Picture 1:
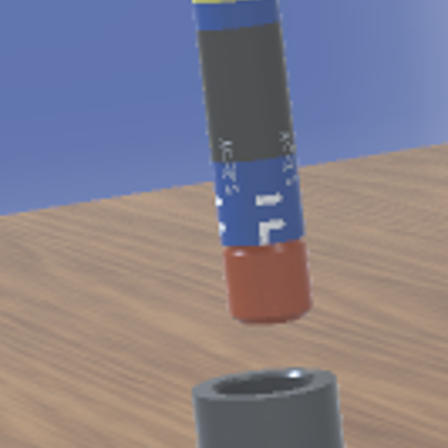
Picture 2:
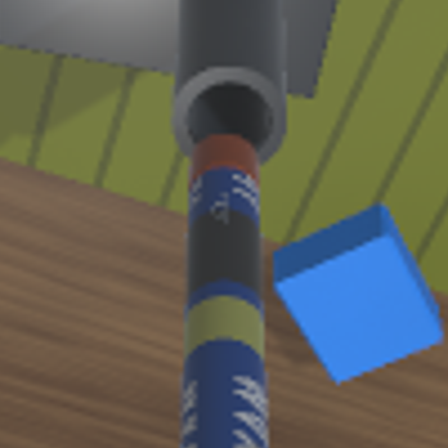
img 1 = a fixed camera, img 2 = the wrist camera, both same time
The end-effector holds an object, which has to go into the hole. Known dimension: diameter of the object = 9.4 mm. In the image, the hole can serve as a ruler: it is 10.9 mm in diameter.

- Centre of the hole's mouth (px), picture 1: [263, 383]
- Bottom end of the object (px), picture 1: [272, 318]
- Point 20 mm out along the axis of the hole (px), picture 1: [243, 205]
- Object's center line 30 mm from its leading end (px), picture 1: [241, 50]
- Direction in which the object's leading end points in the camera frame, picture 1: [0.12, 0.99, 0.06]
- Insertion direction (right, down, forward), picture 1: [0.12, 0.99, 0.07]
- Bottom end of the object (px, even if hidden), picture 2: [224, 161]
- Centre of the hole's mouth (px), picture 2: [229, 122]
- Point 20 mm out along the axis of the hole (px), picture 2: [228, 203]
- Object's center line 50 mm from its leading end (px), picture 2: [224, 410]
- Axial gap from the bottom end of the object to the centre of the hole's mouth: 7 mm
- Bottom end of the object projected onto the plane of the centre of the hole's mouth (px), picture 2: [224, 134]
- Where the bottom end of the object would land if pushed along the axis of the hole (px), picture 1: [279, 380]
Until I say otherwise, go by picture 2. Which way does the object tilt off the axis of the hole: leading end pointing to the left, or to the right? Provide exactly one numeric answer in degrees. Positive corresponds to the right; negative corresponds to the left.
-0.6
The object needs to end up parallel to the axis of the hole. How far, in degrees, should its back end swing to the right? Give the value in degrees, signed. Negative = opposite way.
-0.6
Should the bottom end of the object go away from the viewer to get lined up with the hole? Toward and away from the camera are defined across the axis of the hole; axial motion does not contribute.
No
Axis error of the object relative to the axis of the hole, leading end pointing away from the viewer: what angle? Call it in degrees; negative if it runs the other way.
-0.5
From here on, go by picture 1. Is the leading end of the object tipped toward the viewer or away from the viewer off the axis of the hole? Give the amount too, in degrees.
Toward, 0.8°
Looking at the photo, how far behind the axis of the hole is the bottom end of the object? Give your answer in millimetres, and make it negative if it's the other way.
+1
